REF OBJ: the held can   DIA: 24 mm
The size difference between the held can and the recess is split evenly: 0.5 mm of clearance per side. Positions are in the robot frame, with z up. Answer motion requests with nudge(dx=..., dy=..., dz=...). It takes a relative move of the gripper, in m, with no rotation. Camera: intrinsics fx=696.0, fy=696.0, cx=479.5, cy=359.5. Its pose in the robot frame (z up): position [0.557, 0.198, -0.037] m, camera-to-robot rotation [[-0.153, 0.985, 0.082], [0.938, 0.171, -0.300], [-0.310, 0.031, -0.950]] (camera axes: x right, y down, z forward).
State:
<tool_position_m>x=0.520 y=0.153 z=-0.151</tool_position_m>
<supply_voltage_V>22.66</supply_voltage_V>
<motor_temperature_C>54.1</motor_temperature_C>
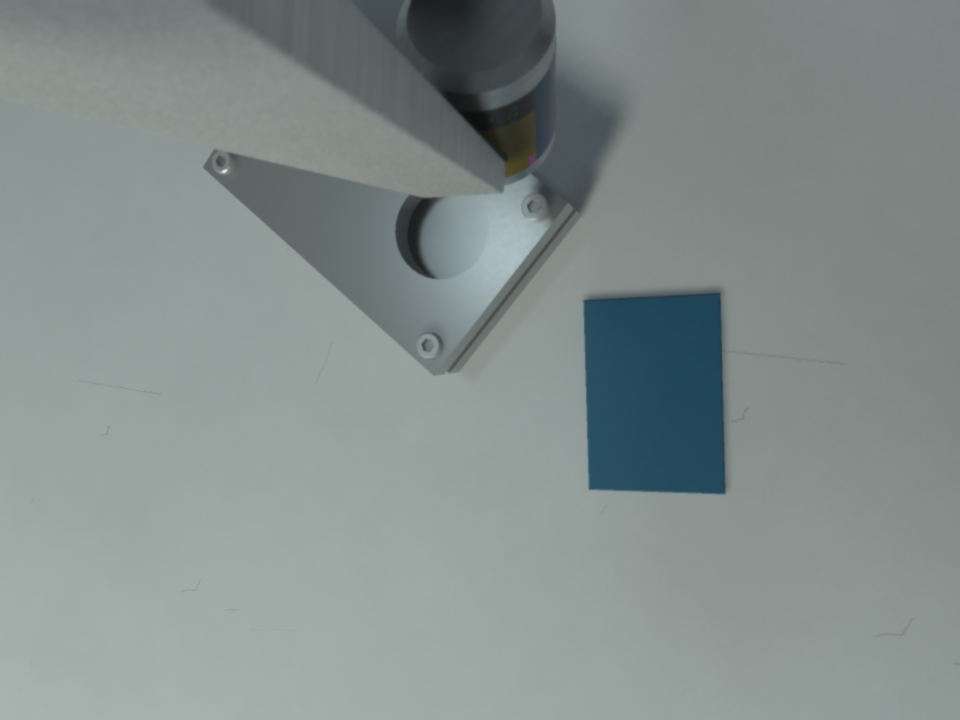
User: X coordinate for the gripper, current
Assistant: 0.520 m
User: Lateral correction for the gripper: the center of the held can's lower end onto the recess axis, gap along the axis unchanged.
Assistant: nudge(dx=0.015, dy=-0.022, dz=0.000)
